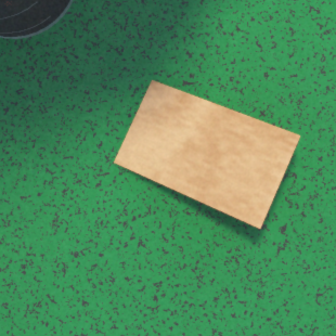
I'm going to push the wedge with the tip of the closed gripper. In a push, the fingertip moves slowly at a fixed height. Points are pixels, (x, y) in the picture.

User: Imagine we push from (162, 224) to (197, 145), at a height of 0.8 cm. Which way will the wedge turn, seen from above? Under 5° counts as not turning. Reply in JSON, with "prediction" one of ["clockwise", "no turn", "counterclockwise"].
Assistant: {"prediction": "clockwise"}
